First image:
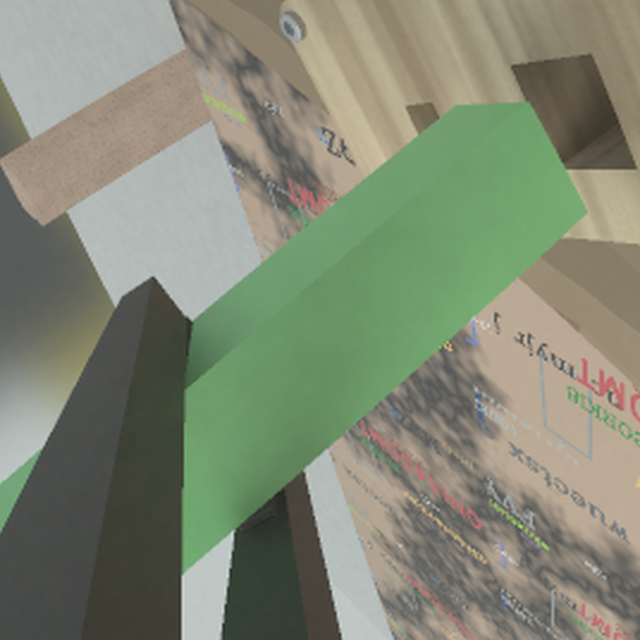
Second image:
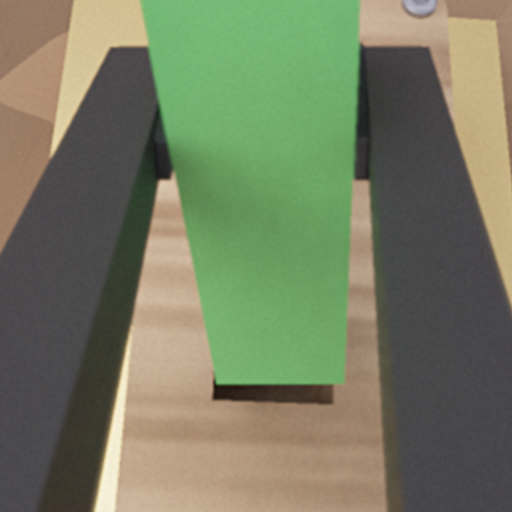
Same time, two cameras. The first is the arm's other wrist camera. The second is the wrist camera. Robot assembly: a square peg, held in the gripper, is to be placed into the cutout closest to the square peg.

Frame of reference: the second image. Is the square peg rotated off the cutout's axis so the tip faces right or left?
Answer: Right
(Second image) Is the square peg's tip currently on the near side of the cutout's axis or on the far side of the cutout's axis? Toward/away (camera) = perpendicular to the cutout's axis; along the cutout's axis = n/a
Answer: Near side
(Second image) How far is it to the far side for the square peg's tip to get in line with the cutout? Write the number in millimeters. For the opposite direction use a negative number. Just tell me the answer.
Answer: 1.6
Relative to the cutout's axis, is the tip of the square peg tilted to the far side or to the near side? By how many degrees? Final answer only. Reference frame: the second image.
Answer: 2.4 degrees to the near side
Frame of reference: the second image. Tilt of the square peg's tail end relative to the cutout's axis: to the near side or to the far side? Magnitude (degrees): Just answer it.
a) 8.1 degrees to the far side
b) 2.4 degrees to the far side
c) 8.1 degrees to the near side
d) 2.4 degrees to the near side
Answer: b
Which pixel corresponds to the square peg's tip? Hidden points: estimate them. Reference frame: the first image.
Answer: (520, 156)
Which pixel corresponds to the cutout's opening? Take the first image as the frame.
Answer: (572, 115)
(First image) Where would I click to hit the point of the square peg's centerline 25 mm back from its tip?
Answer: (393, 265)
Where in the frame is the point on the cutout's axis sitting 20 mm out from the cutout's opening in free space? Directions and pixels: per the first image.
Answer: (481, 179)
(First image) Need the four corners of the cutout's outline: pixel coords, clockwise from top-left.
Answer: (510, 65), (591, 53), (637, 170), (555, 169)
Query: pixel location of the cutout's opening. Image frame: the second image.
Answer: (274, 343)
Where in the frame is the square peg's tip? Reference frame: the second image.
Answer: (281, 324)
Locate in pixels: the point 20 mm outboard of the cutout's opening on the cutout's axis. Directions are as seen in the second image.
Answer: (286, 296)
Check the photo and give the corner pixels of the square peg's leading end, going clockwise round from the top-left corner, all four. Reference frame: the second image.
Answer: (223, 267), (342, 267), (344, 384), (216, 384)
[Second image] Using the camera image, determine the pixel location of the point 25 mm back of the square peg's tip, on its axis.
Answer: (276, 243)
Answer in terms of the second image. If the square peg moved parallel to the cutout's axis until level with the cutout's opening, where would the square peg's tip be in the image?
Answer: (274, 353)
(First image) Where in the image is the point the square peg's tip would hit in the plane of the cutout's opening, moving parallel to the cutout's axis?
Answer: (580, 114)
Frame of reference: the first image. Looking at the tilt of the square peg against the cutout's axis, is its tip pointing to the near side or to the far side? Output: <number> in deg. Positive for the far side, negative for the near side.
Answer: -6.1
